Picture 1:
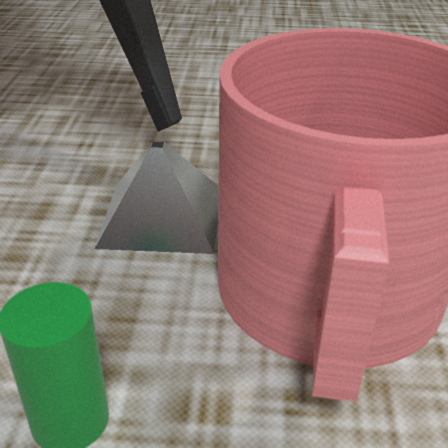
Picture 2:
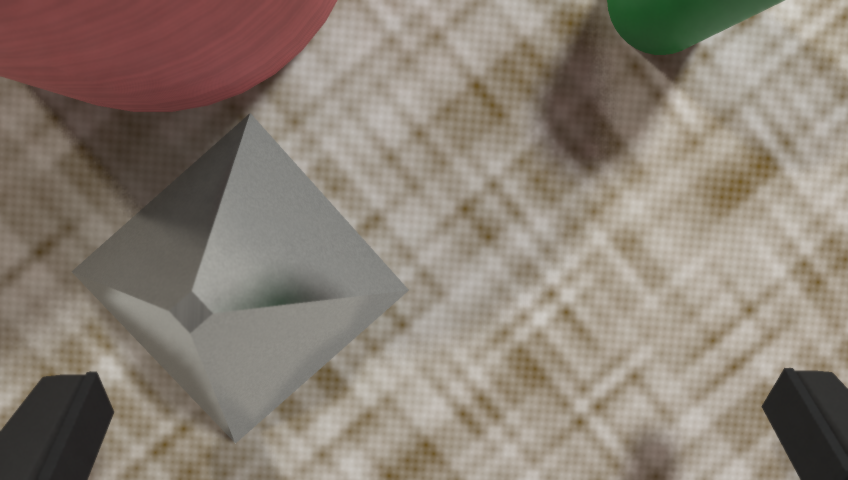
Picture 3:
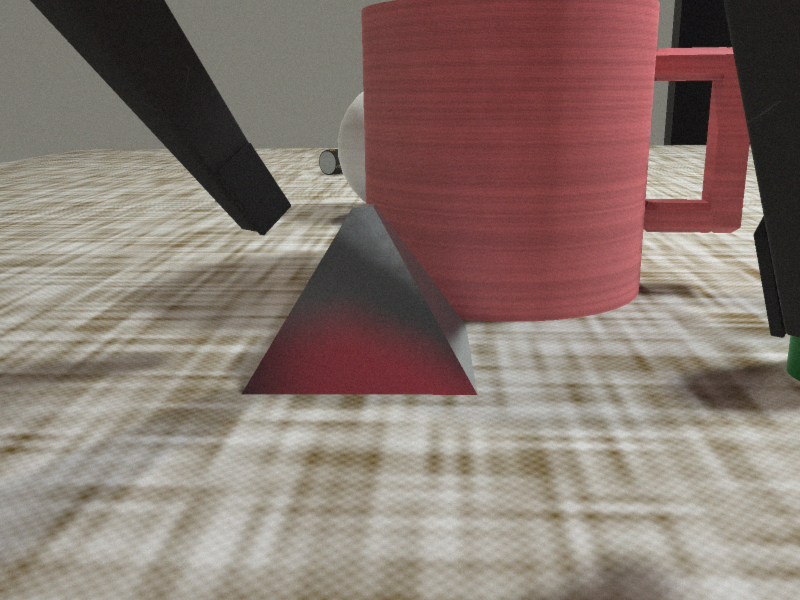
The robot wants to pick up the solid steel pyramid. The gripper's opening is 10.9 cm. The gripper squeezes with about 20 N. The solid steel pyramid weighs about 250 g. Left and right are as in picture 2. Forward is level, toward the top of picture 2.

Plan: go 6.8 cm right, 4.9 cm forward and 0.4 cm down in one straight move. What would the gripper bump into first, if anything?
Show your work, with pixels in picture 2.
Path of the gripper's tip: [448, 388] to [846, 90]
Height above the table: 3.2 cm to 2.8 cm
After 1.5 cm, a finger hits the solid steel pyramid at [174, 315].
Answer: The solid steel pyramid
